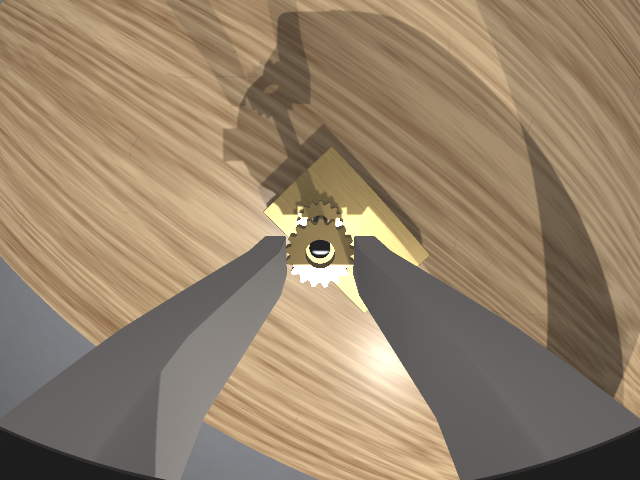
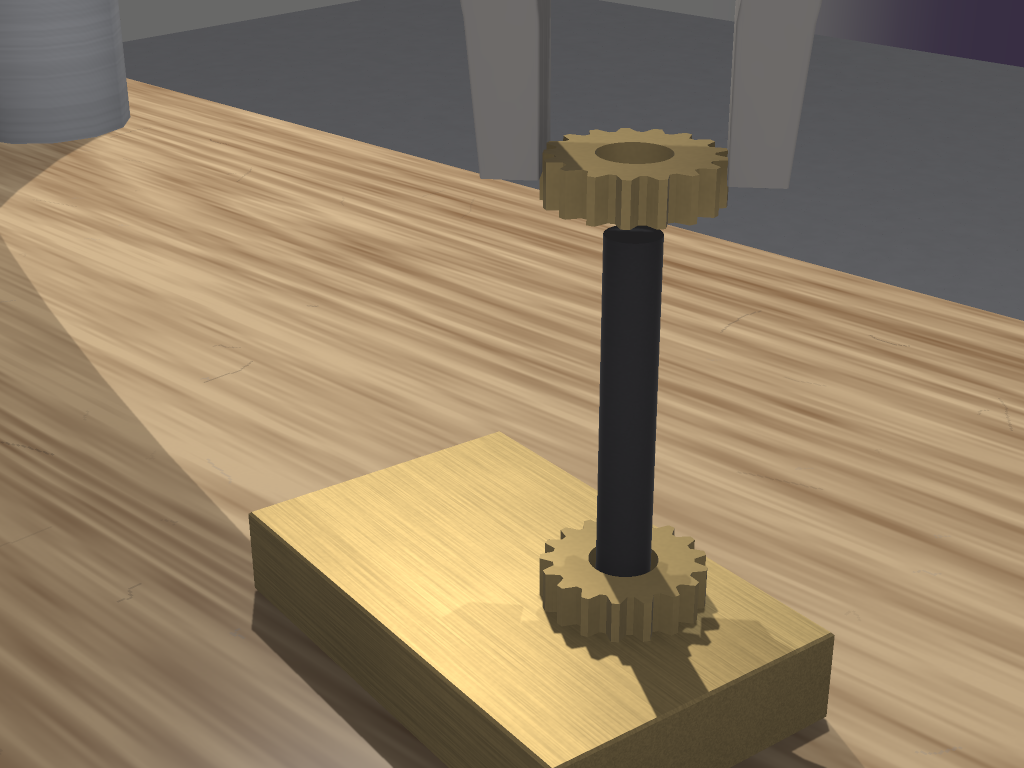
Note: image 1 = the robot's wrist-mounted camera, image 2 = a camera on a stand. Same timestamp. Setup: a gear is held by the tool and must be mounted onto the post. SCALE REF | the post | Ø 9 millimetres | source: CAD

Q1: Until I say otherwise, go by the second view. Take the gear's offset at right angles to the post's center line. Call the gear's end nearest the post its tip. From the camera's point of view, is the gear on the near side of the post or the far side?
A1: The near side.
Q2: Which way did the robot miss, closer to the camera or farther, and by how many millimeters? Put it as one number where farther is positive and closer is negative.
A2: -0.7 mm
